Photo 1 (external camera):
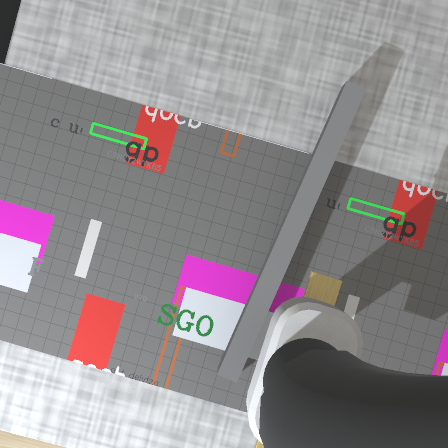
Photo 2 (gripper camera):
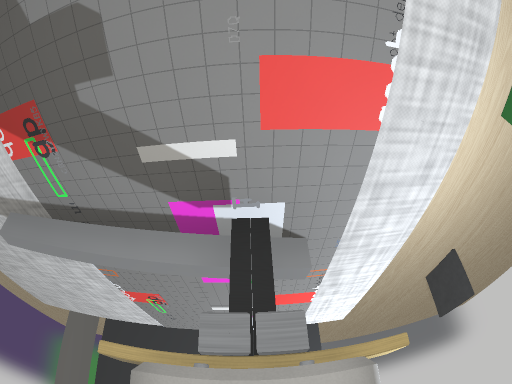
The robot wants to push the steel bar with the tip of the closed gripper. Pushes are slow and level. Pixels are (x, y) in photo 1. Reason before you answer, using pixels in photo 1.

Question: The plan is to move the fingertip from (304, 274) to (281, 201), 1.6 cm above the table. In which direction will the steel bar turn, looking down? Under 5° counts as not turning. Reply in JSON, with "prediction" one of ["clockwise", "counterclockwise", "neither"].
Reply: Center of mass: (290, 231)
The line of the push goes through the center of mass.
That leaves almost no lever to turn it.
Answer: {"prediction": "neither"}
